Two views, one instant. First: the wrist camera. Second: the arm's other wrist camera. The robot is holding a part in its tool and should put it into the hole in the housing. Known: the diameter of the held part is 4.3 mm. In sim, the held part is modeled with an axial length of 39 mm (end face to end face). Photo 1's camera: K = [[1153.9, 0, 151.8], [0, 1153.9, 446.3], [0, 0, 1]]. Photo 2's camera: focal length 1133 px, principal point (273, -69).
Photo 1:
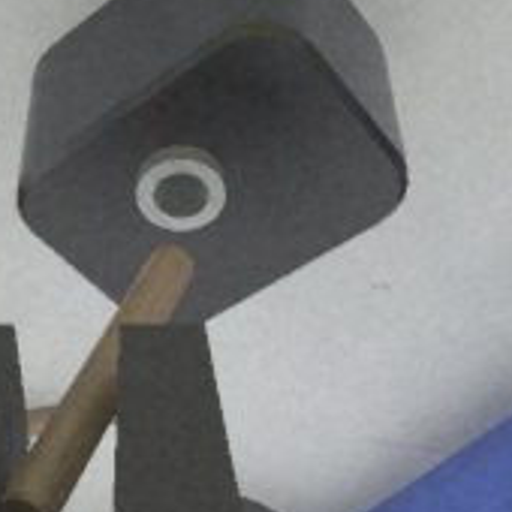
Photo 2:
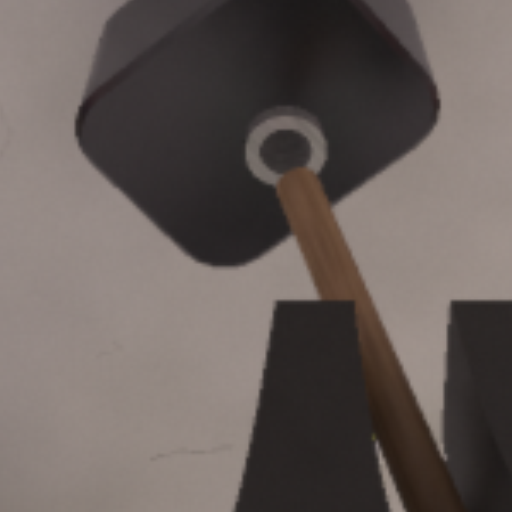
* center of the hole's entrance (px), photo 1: (180, 196)
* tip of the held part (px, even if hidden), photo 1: (172, 263)
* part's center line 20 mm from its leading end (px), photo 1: (107, 374)
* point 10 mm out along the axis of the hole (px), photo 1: (181, 263)
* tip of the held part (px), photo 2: (295, 180)
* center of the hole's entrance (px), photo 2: (285, 151)
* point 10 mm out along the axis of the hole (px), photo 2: (288, 204)
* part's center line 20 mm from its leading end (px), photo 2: (364, 343)
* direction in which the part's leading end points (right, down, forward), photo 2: [-0.28, -0.53, 0.80]
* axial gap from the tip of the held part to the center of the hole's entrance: 8 mm
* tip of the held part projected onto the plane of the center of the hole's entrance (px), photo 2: (292, 138)
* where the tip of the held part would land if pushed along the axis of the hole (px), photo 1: (173, 208)
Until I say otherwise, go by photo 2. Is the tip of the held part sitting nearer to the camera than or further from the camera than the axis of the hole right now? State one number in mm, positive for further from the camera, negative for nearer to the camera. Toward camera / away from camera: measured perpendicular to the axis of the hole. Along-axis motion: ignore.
-2
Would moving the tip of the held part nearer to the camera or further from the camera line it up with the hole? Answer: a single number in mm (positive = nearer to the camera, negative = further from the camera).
-2
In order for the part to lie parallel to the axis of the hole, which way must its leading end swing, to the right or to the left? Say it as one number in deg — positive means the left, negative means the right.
-15
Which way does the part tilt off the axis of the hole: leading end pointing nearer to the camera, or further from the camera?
nearer
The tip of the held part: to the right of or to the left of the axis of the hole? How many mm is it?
right, 1 mm
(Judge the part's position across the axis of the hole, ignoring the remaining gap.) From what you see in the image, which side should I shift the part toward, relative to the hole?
The left
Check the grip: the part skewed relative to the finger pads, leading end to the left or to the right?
left
